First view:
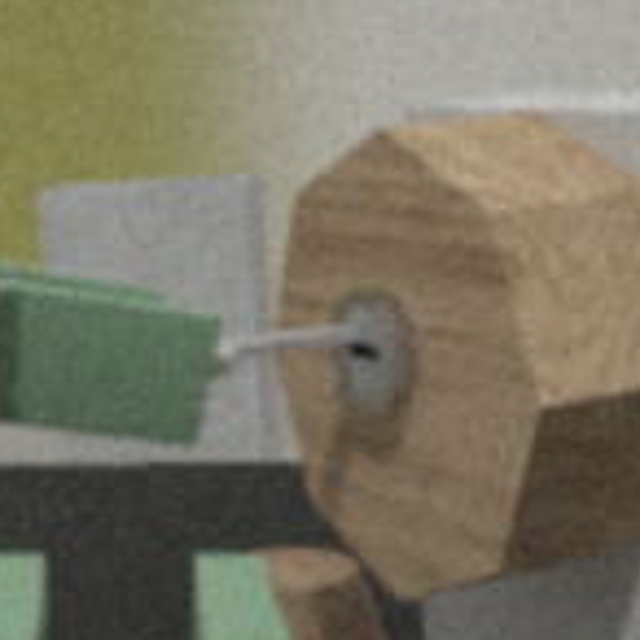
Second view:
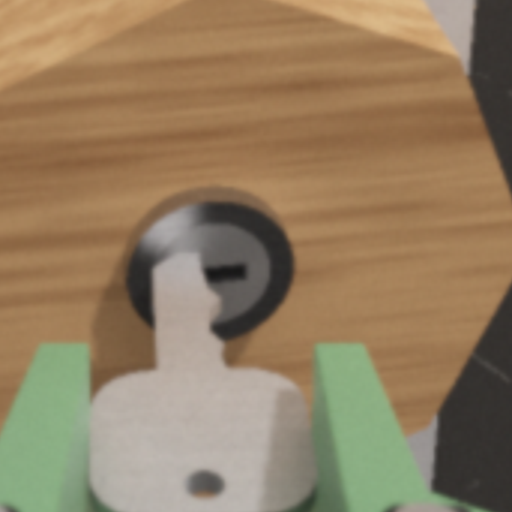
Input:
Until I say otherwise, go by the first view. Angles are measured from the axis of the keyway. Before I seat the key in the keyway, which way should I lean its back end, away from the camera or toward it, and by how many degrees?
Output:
Toward the camera, by 6 degrees.
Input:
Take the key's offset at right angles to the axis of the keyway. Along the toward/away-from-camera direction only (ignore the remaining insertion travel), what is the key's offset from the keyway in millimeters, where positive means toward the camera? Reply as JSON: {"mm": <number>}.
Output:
{"mm": -2}
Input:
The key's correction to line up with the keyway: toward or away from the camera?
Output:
Toward
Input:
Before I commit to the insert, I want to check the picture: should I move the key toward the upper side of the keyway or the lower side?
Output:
Move it toward the lower side in the picture.
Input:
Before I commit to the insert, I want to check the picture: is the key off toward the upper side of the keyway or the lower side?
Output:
It's off toward the upper side in the picture.
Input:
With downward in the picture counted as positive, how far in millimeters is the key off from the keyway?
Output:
-3 mm
